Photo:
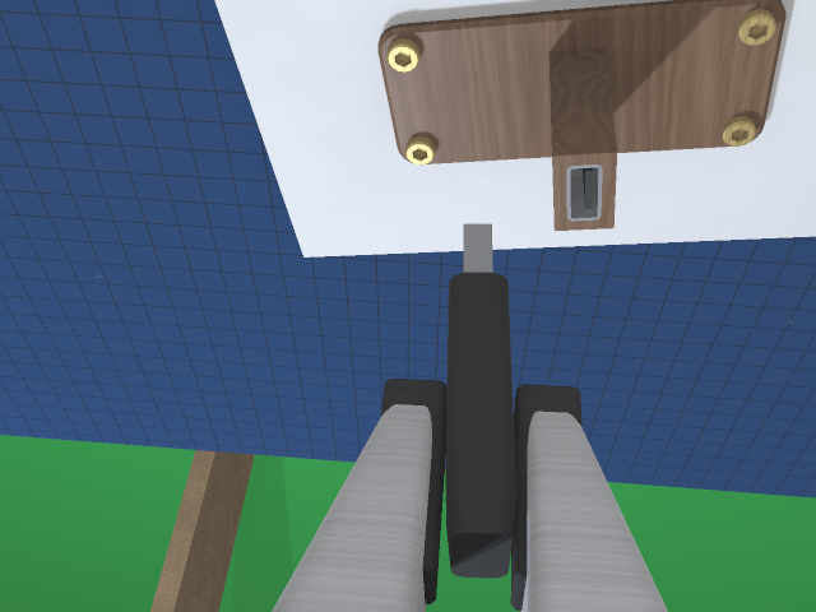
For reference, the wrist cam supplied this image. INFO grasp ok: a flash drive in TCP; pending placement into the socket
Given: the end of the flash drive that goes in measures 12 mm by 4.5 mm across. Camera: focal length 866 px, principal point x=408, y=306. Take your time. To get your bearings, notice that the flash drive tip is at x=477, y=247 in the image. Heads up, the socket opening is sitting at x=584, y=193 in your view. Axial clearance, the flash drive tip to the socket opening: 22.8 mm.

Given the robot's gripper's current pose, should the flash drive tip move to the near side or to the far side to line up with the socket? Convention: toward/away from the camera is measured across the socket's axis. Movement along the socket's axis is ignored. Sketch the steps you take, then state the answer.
Tip at x=477, y=247, socket at x=584, y=193
Gap along the axis ≈ 22.8 mm
Pushed straight in, it lands at x=481, y=156
Its miss has a component of 40.5 px to the near side
Scale that way ≈ 4.15 px/mm
Offset = 40.5 / 4.15 = 9.8 mm
Answer: Far side
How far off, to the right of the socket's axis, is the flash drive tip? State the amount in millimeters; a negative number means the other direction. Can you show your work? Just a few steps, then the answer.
Tip at x=477, y=247, socket at x=584, y=193
Gap along the axis ≈ 22.8 mm
Pushed straight in, it lands at x=481, y=156
Its miss has a component of 102.4 px left
Scale that way ≈ 5.53 px/mm
Offset = 102.4 / 5.53 = 18.5 mm
Answer: -18.5
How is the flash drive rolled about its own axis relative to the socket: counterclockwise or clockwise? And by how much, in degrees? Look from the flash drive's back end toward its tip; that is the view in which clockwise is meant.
6° clockwise
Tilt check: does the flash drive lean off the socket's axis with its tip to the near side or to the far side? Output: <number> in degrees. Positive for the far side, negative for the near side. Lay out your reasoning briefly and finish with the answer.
If it were straight, the flash drive would be seen about 46° from end-on
It's seen about 49° from end-on
Its back end leans 49 - 46 = 3° to the far side, so its tip points to the near side
Answer: -3
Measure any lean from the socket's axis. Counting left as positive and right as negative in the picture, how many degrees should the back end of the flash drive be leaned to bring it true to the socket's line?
2°
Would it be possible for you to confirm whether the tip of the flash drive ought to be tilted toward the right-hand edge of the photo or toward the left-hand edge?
It ought to be tilted toward the right-hand edge.
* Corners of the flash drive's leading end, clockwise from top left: x=463, y=222, x=491, y=222, x=489, y=270, x=463, y=270
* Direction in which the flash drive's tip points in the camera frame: [0.04, -0.80, 0.60]
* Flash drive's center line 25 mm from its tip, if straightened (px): x=470, y=371
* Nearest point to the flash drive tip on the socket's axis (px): x=590, y=285
